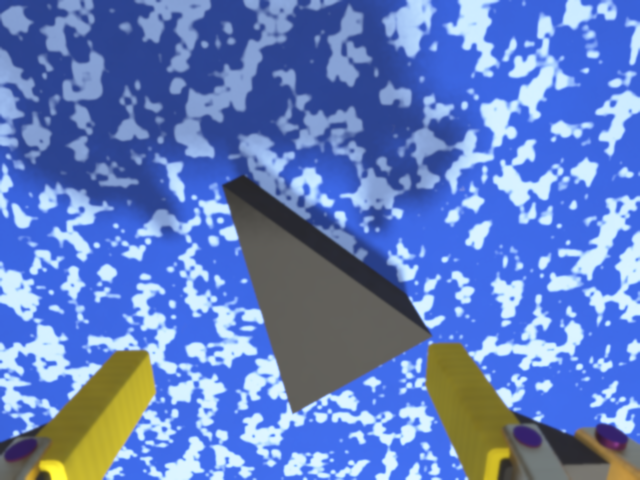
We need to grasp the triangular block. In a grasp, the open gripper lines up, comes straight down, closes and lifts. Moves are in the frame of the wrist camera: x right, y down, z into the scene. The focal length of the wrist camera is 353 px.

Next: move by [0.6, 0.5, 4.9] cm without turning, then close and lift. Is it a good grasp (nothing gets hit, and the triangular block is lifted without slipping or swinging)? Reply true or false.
false

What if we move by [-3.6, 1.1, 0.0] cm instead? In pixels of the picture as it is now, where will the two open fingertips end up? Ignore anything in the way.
[20, 414] and [294, 407]

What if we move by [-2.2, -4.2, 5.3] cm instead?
[161, 224] and [336, 221]

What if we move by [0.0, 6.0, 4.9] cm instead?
[209, 473] and [390, 468]

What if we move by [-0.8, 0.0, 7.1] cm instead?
[208, 316] and [365, 312]
